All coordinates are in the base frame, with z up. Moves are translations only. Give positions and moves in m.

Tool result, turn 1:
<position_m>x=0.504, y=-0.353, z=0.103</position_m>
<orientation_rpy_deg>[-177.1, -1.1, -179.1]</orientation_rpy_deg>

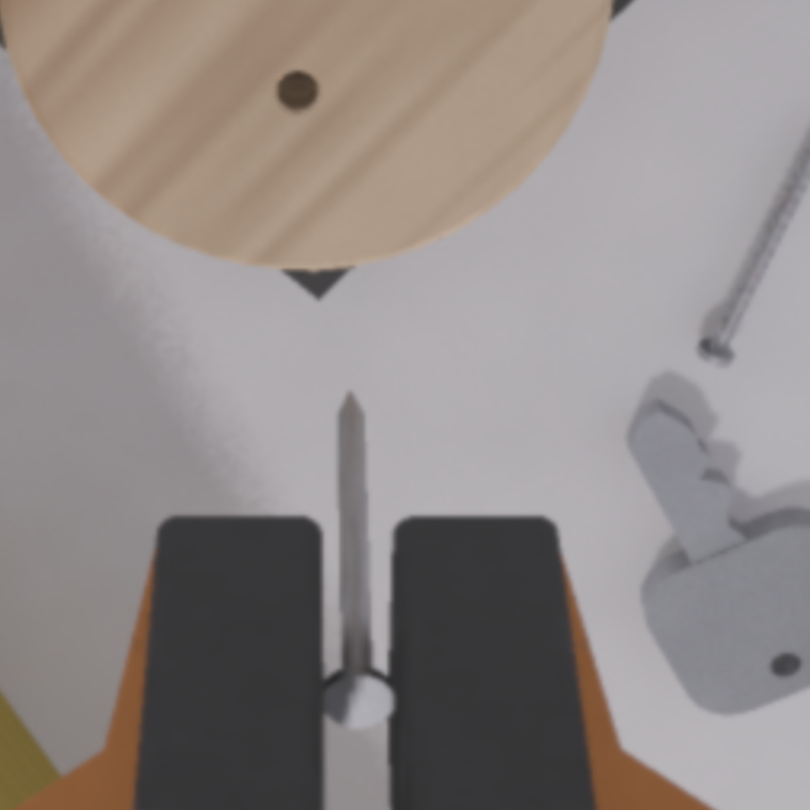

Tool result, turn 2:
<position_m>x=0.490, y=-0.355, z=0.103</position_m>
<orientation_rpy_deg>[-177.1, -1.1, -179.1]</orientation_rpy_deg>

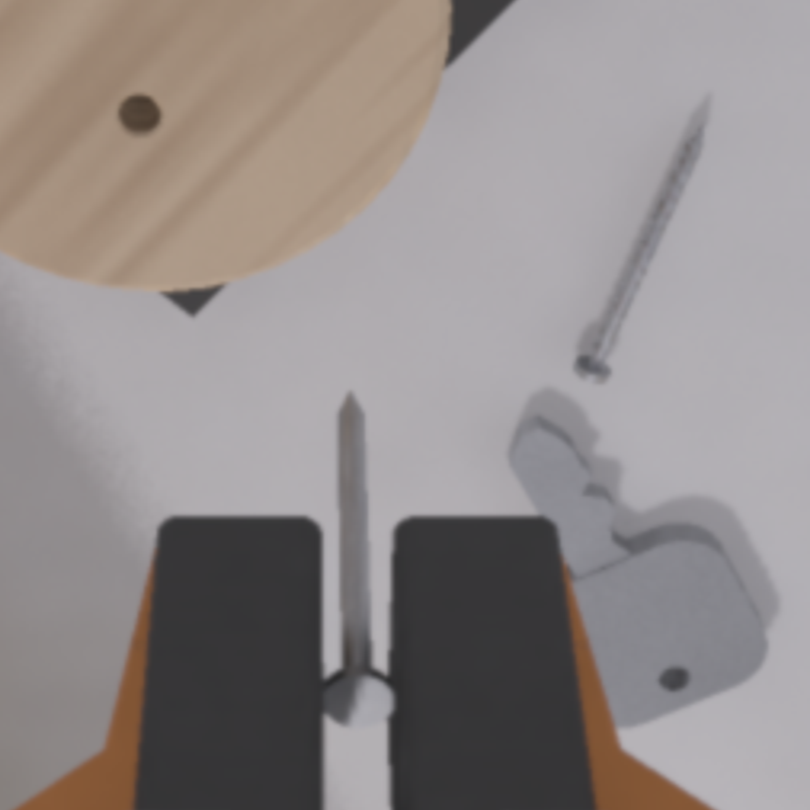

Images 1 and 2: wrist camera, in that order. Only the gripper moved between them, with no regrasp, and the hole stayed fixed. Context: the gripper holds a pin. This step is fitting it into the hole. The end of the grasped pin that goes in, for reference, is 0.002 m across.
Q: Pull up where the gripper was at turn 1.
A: x=0.504, y=-0.353, z=0.103

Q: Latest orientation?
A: [-177.1, -1.1, -179.1]

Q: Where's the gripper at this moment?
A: x=0.490, y=-0.355, z=0.103

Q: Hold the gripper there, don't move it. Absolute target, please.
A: x=0.490, y=-0.355, z=0.103
